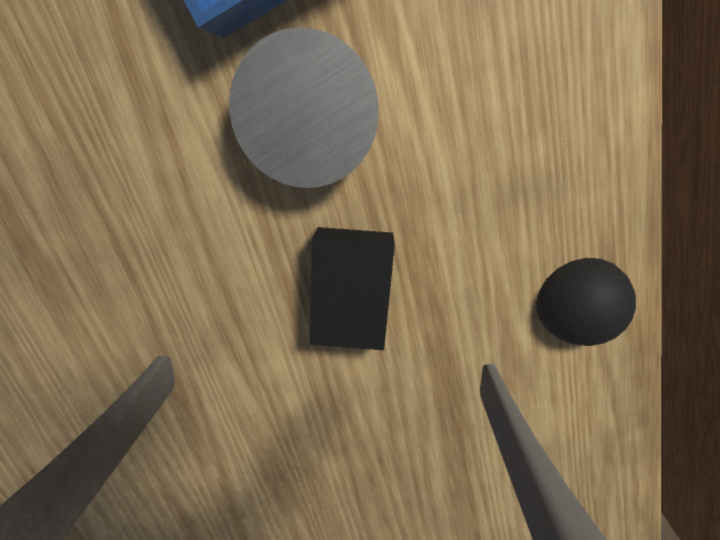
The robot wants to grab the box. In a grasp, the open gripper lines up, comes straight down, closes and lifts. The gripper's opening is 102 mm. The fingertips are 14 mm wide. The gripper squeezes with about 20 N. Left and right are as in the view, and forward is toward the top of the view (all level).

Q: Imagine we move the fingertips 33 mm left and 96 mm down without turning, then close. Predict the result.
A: A finger hits the box on the way in.

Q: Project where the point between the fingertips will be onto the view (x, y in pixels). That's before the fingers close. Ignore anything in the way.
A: [285, 269]

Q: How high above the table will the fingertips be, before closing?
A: 12 mm

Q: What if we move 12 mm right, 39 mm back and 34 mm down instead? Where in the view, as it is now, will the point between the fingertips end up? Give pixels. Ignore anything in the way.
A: [364, 404]

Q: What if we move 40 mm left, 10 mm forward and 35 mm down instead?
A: [234, 298]

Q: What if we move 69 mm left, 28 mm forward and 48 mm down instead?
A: [171, 245]

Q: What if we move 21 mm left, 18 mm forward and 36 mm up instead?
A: [219, 399]

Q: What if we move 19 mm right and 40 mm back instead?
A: [380, 469]

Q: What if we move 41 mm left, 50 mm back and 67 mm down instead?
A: [264, 377]

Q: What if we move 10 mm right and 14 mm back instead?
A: [354, 408]

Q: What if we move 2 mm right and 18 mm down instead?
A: [334, 346]
